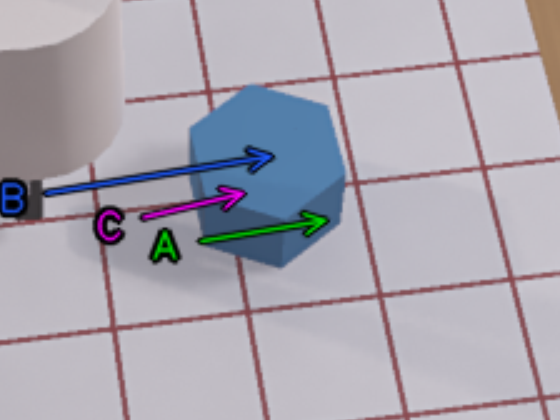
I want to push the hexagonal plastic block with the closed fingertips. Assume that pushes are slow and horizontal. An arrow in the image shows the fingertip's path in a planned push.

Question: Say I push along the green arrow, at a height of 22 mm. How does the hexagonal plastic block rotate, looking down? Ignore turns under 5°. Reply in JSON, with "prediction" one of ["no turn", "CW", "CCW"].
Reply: {"prediction": "CCW"}
